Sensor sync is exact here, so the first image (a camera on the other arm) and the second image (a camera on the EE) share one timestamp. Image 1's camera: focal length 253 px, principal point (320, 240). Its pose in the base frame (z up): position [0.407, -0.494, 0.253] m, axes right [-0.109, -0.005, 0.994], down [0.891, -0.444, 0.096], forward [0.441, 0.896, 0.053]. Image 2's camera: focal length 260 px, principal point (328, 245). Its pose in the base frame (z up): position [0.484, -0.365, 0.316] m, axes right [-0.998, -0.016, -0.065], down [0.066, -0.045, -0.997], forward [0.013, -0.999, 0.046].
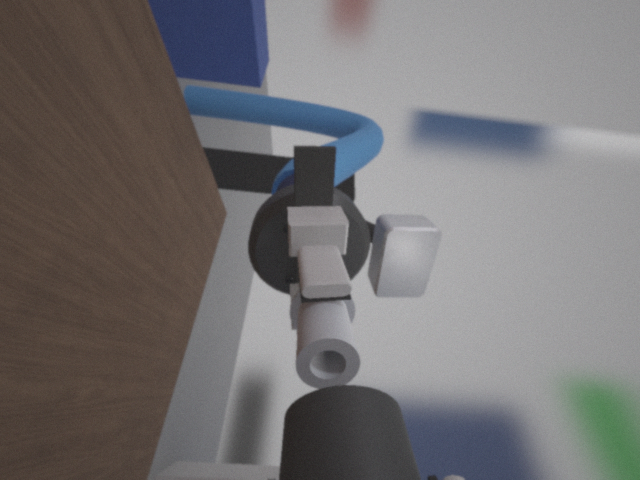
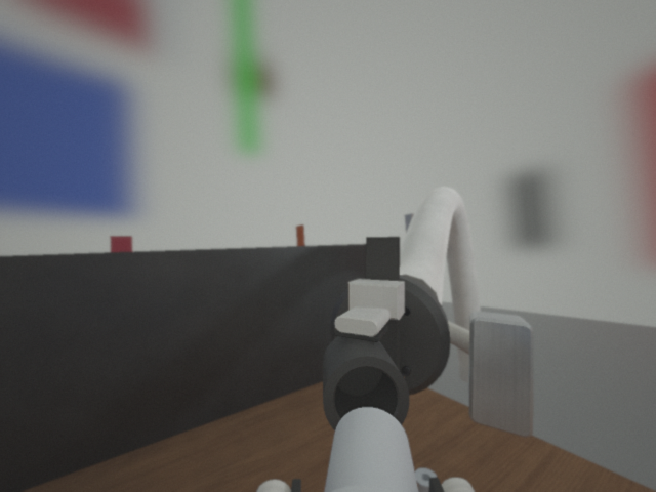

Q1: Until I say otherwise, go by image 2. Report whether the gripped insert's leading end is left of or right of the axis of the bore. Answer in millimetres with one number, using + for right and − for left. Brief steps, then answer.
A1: Leading end at (370, 444), bore at (366, 400)
Gap along the axis ≈ 16.5 mm
Pushed straight in, it lands at (361, 408)
Its miss has a component of 7.0 px left
Scale that way ≈ 2.93 px/mm
Offset = 7.0 / 2.93 = 2.4 mm
=> -2.4

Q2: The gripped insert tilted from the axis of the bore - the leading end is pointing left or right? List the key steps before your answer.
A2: Leading end at (370, 444)
10 mm back along its center line: (371, 475)
If it were straight, that would be at (378, 475)
The difference has a component of 7.3 px left
At about 4.18 px/mm, that's 7.3 / 4.18 = 1.7 mm
Its rear end leans asin(1.7 / 10) = 10° that way, so its leading end points right
=> Right

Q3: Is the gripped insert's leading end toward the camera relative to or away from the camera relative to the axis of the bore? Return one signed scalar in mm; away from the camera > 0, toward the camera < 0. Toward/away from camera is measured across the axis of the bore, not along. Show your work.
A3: Image 2: leading end at (370, 444), bore at (366, 400)
Image 1: leading end at (328, 365), bore at (342, 420)
Let g be the gap along the axis, d the offset away from image 2's camera, and s the offset to the right in image 2
s ≈ -2.4 mm
In image 2 it looks 10.2 mm out along the axis: 0.51 g + 0.86 d + 0.02 s = 10.2
In image 1 it looks 14.3 mm out along the axis: 0.9 g + 0.17 d + 0.4 s = 14.3
Solving: g = 16.6 mm, d = 2.1 mm
=> 2.1
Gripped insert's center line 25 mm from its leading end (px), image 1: (323, 316)
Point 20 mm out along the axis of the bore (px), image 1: (336, 351)
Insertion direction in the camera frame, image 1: [0.03, 0.48, -0.88]
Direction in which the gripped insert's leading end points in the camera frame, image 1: [0.05, 0.32, -0.95]
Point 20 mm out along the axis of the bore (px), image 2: (379, 443)
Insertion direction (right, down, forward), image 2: [-0.03, 0.02, 1.00]
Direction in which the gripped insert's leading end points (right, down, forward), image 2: [0.15, 0.00, 0.99]
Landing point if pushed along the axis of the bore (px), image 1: (331, 423)

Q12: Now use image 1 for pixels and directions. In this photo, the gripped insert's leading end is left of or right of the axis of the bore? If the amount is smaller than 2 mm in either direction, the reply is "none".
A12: Left

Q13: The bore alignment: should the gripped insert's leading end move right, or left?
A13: Right

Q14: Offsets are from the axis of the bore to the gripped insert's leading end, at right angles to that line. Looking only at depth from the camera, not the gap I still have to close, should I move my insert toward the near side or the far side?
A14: Toward the near side.

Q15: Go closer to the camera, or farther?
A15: Closer.
